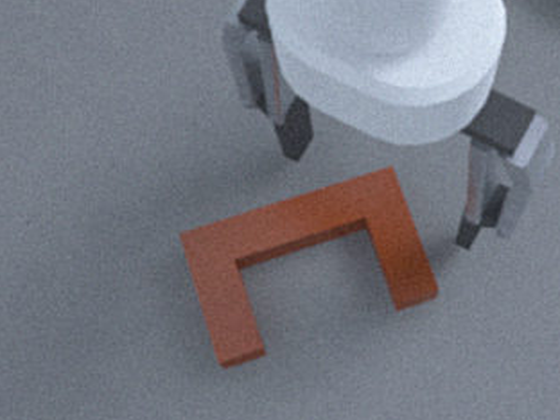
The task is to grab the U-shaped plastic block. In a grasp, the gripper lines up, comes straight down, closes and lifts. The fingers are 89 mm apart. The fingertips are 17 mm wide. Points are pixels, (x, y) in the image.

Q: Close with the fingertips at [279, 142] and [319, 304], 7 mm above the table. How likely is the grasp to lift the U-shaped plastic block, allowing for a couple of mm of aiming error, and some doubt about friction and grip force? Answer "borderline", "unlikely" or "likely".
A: likely
